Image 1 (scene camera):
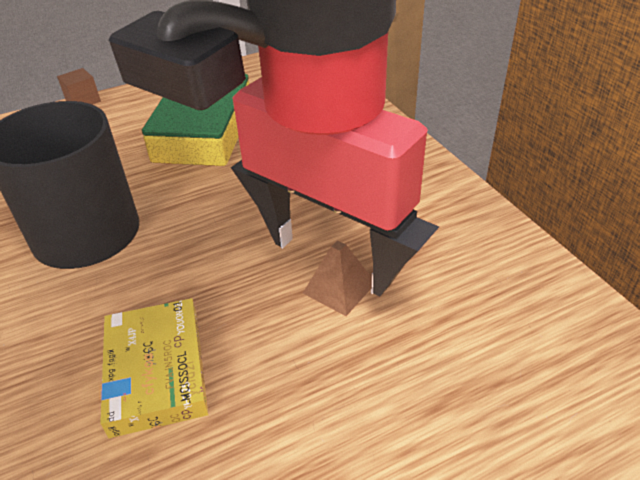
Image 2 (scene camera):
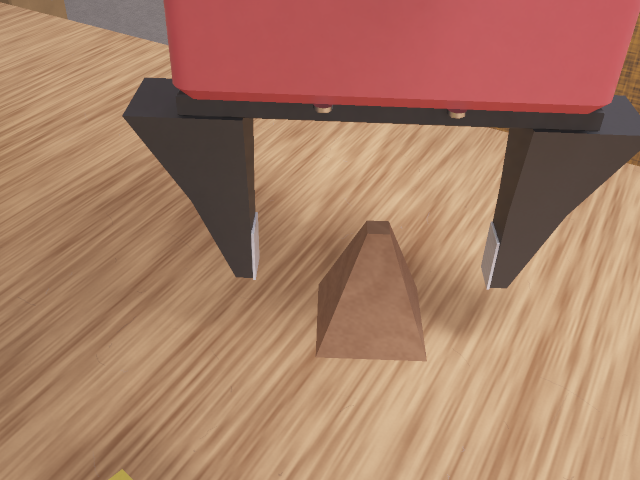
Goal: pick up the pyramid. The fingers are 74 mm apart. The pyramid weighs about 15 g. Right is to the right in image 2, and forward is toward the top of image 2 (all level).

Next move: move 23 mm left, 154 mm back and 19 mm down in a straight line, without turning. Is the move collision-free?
No
